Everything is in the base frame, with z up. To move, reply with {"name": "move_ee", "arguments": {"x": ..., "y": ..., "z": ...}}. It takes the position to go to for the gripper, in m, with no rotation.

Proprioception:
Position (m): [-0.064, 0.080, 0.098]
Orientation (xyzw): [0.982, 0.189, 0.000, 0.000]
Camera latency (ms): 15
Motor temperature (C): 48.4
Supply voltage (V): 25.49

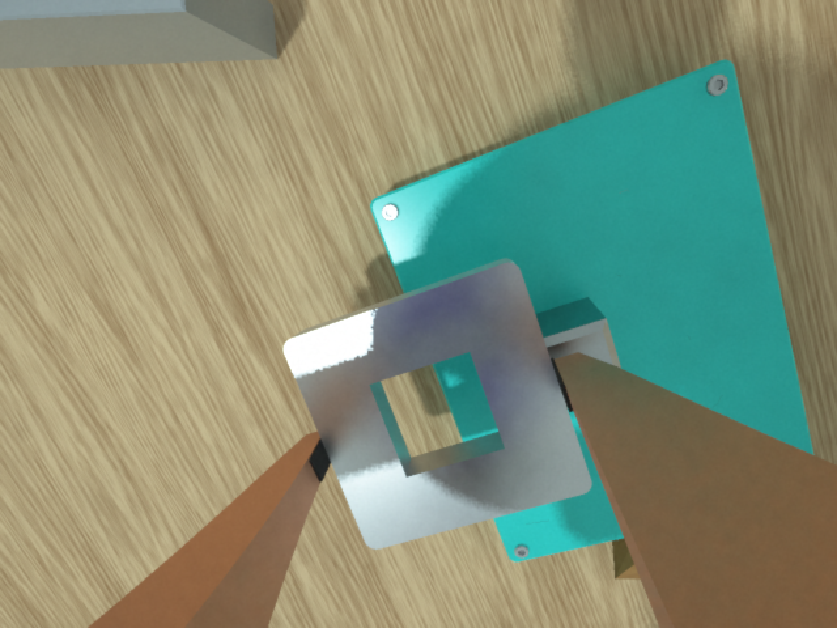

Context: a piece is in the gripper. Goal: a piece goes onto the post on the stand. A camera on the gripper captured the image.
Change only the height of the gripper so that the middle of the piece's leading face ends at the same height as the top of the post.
{"name": "move_ee", "arguments": {"x": -0.064, "y": 0.080, "z": 0.094}}
